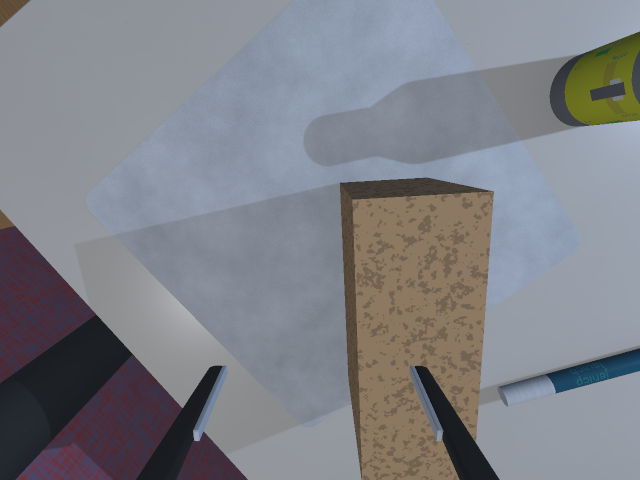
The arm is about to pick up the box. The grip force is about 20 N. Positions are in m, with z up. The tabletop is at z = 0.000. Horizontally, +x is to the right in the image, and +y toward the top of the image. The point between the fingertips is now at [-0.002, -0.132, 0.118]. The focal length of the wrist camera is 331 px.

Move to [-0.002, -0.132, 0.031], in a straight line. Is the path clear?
No.

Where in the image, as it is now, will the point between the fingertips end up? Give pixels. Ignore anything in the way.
[318, 293]
